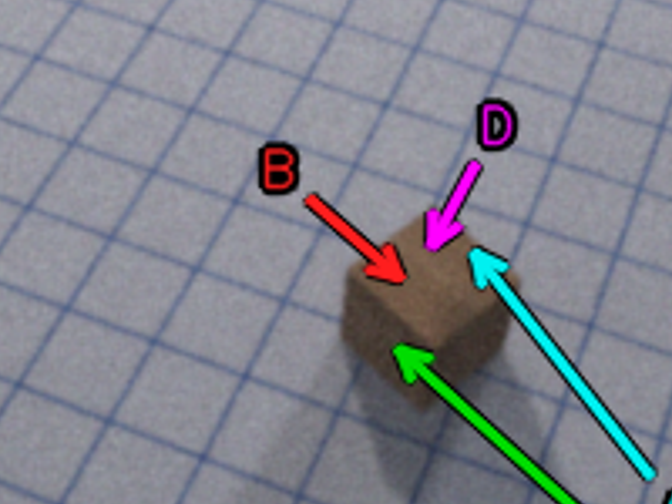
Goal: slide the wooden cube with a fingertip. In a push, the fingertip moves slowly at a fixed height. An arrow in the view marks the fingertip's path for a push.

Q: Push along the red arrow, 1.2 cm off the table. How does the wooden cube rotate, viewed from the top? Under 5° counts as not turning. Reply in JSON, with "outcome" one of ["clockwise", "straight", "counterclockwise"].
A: {"outcome": "straight"}
